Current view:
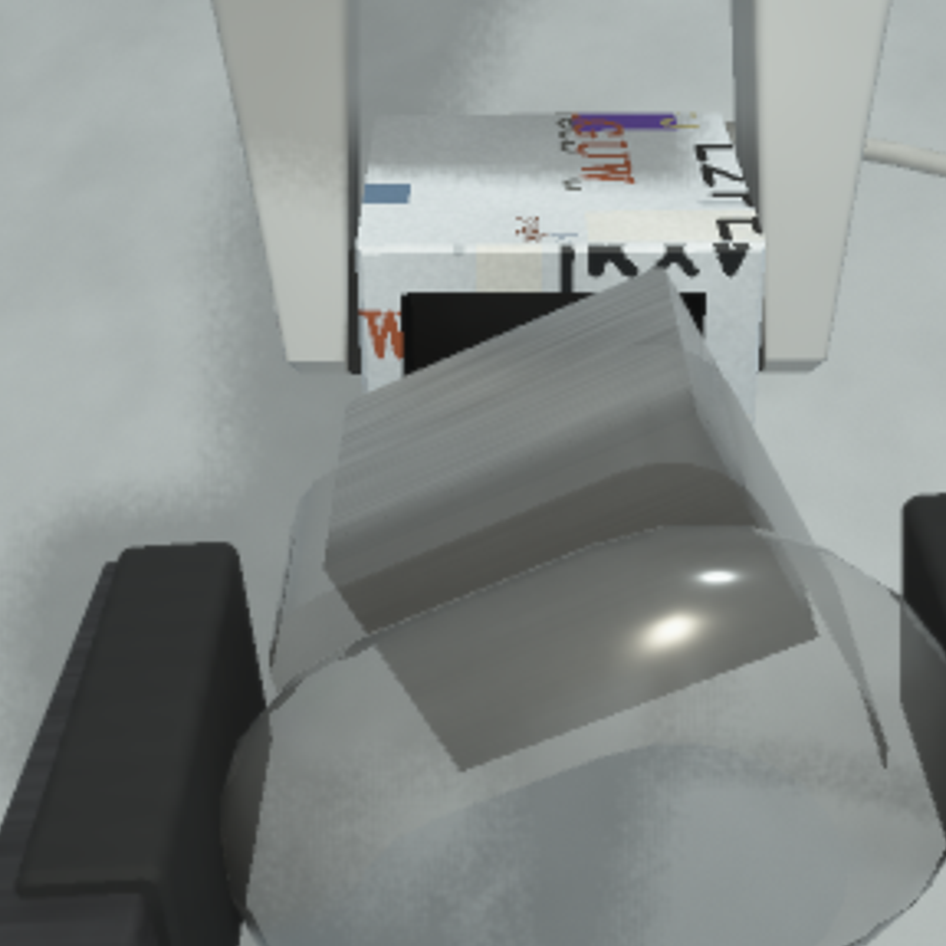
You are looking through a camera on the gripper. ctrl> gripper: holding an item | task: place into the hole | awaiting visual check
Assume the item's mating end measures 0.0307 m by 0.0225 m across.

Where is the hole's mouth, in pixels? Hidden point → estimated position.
(552, 388)
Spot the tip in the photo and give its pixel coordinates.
(558, 425)
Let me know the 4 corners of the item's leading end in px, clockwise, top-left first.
(357, 397), (657, 266), (757, 453), (468, 570)
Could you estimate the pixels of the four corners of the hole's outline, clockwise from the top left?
(400, 293), (706, 291), (697, 480), (406, 480)
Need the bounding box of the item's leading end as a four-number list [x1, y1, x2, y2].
[357, 266, 757, 570]
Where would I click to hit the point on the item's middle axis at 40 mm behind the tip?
(587, 789)
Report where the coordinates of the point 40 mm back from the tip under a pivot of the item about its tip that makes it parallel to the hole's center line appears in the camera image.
(587, 789)
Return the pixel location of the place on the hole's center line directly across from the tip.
(563, 540)
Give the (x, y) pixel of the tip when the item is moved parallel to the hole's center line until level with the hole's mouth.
(547, 285)
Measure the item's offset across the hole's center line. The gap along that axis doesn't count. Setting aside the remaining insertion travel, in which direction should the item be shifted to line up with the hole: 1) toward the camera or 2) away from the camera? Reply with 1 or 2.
2
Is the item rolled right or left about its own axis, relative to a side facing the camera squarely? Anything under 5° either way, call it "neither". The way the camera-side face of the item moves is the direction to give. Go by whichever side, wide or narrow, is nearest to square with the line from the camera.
Left
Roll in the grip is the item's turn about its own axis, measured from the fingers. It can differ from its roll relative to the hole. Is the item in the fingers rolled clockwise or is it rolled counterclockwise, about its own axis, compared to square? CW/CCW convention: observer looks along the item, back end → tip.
Counterclockwise
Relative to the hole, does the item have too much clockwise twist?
No.
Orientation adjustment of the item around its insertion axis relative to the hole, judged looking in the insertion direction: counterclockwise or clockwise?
clockwise
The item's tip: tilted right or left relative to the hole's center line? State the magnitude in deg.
0°
